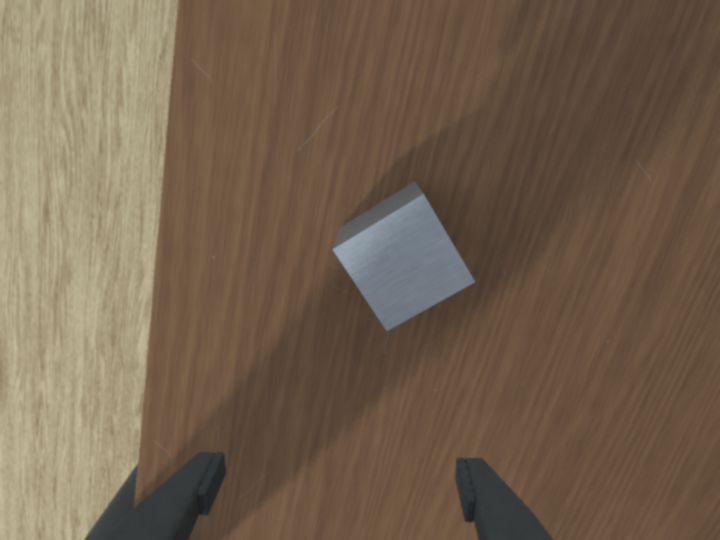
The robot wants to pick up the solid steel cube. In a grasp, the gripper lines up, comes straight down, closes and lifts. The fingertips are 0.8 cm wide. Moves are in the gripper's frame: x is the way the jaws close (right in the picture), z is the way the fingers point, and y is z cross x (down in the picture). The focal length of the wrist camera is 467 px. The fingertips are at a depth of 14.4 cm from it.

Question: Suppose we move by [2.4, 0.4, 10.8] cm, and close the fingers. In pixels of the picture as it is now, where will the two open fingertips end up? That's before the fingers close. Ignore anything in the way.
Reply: [333, 330] and [467, 332]

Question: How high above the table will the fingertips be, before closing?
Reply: 6.2 cm

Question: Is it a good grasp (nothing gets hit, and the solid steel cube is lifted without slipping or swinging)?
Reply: No.
